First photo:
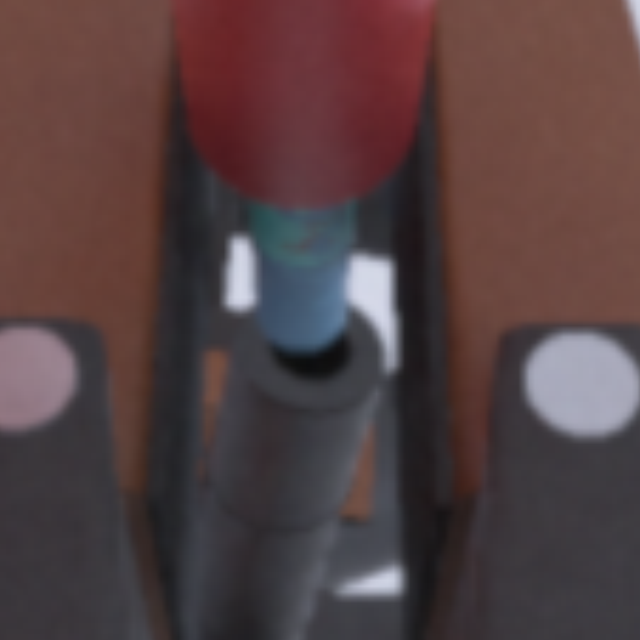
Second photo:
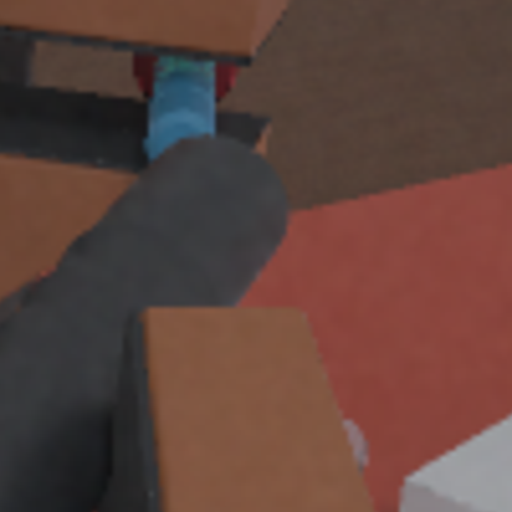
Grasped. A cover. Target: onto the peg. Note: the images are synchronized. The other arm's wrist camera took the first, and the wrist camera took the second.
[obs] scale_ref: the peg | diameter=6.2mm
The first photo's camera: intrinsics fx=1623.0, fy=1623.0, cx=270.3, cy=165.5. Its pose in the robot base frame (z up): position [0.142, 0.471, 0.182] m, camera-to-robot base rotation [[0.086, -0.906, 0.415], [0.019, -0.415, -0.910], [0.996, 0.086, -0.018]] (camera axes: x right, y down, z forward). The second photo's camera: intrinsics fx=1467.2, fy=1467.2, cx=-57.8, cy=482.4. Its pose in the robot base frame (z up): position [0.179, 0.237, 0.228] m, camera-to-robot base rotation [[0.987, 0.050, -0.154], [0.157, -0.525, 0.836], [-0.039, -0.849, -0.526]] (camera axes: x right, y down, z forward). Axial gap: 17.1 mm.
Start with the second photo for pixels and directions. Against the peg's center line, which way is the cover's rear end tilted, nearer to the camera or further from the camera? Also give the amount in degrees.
7° further
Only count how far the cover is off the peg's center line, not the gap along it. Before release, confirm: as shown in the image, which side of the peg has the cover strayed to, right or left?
Right
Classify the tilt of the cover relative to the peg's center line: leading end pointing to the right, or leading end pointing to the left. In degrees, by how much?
20° right
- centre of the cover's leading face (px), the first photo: x=310, y=346
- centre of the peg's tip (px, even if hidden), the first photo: x=300, y=309
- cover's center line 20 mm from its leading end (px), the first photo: x=274, y=486
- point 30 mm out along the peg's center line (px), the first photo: x=299, y=430
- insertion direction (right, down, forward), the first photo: [-0.01, -0.42, -0.91]
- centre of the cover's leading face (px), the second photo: x=215, y=204
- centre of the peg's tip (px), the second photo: x=180, y=147
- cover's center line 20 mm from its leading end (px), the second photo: x=118, y=324
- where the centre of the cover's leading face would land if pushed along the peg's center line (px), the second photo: x=215, y=141
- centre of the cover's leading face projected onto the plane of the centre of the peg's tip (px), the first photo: x=312, y=266
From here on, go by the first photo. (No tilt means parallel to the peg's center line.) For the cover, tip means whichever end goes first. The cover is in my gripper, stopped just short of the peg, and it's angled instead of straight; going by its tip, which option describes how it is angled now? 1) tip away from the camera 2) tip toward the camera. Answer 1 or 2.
1
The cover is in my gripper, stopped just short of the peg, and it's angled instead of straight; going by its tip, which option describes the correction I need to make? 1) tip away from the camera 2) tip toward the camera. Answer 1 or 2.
2
